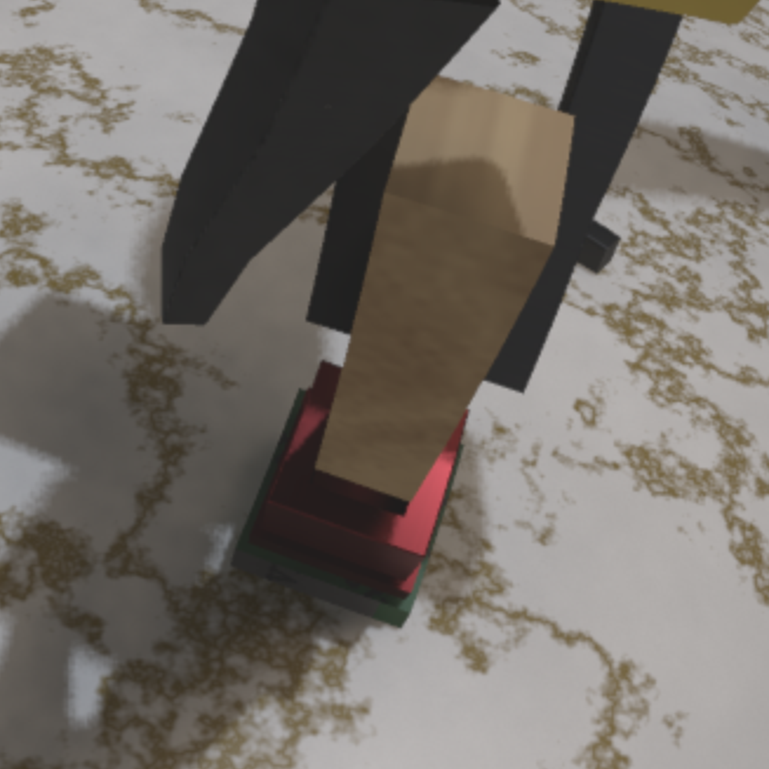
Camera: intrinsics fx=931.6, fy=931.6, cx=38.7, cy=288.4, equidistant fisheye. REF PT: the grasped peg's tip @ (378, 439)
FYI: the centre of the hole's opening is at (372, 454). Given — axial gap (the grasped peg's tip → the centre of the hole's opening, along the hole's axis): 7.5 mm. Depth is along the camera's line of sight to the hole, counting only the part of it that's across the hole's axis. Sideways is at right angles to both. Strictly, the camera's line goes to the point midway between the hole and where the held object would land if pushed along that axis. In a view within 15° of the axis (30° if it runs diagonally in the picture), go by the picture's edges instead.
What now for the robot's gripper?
It's lined up and straight, so slide it straight in.
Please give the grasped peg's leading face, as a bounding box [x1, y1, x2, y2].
[314, 380, 439, 502]
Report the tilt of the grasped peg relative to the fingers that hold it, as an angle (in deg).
53.3
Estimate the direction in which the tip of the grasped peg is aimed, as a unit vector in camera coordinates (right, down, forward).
[0.17, 0.51, 0.84]
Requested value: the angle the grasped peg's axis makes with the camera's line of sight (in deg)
23.5
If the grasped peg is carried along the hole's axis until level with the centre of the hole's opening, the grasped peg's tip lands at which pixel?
(372, 453)
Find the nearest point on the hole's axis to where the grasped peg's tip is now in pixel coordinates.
(378, 440)
